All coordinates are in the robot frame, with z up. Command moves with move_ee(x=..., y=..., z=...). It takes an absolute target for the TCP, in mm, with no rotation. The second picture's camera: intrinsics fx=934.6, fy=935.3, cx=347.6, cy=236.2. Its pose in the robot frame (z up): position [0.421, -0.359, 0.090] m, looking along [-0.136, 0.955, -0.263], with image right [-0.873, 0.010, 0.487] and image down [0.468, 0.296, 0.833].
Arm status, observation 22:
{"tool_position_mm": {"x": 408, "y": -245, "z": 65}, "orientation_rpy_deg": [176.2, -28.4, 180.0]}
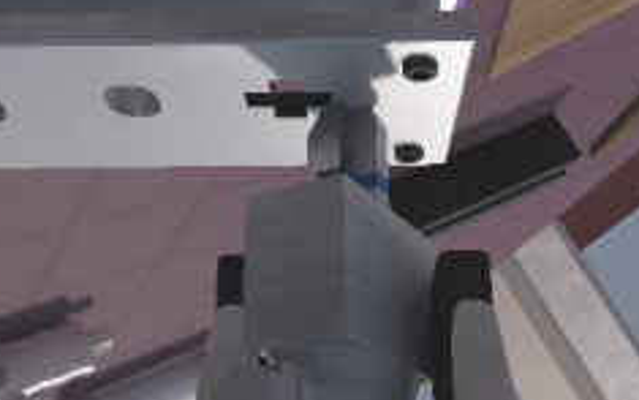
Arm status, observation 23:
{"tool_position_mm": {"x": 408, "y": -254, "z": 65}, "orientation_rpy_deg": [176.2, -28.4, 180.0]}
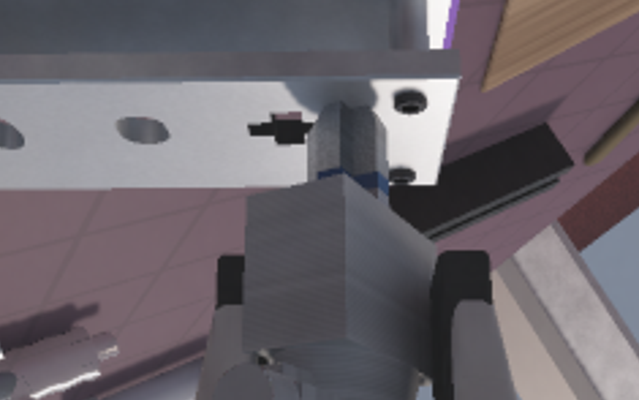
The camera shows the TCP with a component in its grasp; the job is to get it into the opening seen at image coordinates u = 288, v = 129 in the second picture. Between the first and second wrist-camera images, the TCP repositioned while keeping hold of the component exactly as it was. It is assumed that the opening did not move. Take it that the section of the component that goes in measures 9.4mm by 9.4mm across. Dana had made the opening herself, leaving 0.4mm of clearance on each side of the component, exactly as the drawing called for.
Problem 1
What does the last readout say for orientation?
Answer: [176.2, -28.4, 180.0]
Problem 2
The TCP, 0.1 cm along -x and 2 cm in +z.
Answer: move_ee(x=407, y=-254, z=85)
